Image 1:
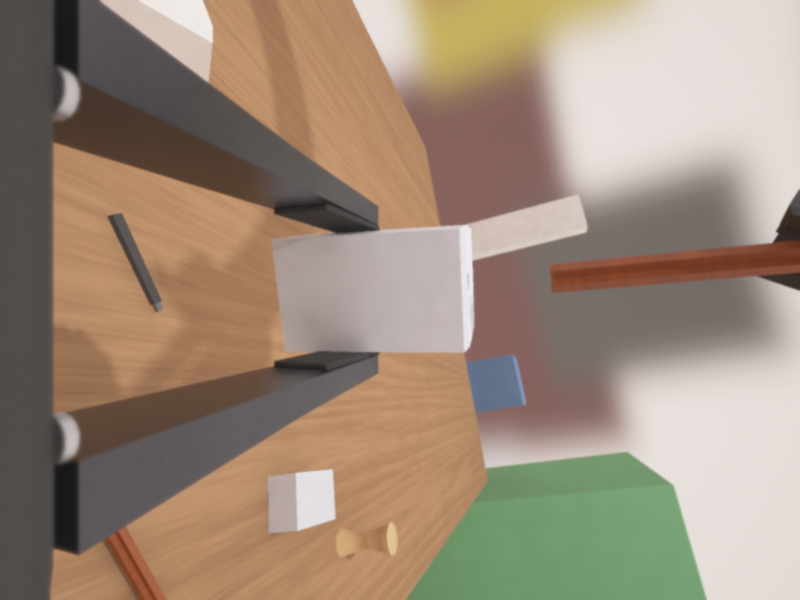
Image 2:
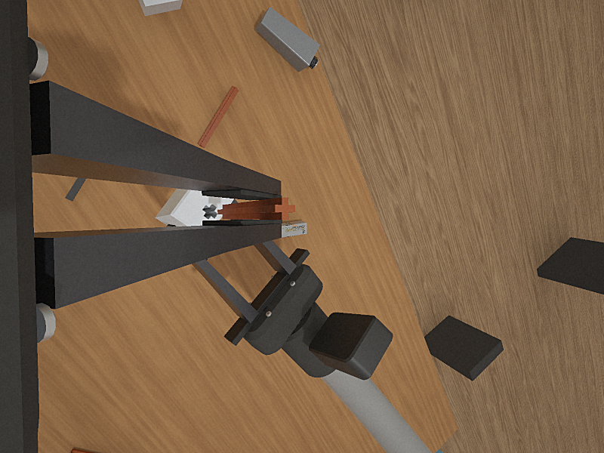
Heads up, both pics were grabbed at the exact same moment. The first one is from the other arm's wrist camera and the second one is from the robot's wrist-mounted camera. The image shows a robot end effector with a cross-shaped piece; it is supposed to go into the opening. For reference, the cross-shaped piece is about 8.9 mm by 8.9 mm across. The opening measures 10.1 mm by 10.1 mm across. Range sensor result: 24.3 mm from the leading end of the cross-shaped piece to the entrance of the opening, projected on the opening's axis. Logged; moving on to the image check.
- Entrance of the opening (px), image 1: [468, 280]
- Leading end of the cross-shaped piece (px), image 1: [552, 278]
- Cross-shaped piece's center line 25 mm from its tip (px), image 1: [645, 270]
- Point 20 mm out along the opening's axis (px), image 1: [536, 278]
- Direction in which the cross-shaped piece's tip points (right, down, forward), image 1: [-0.97, 0.08, 0.21]
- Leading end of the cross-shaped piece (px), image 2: [224, 212]
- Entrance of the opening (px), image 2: [210, 211]
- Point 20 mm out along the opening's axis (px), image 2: [219, 210]
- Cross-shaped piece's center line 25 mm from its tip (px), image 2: [237, 211]
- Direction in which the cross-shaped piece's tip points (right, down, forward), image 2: [-0.49, -0.02, 0.87]
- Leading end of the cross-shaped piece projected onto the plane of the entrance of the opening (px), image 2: [212, 213]
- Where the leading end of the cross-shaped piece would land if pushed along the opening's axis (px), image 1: [468, 281]

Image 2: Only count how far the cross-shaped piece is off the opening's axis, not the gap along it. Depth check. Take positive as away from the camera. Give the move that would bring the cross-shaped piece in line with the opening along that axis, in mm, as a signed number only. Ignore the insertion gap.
-1

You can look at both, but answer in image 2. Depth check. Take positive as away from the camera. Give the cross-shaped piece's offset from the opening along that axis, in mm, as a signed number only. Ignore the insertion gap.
+1

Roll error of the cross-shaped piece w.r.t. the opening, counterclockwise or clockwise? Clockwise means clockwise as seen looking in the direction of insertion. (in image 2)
Counterclockwise

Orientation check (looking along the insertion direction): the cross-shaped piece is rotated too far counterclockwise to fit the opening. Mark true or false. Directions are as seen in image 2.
True

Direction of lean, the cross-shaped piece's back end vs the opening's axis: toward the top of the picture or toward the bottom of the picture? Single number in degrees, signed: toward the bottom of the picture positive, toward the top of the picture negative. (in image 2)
+1

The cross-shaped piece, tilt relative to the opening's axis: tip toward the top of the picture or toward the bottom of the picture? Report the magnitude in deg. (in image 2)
1° up

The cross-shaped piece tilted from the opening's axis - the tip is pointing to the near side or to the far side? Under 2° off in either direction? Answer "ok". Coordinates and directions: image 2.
Far side

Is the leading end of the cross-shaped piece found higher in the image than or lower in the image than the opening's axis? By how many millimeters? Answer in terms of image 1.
0 mm
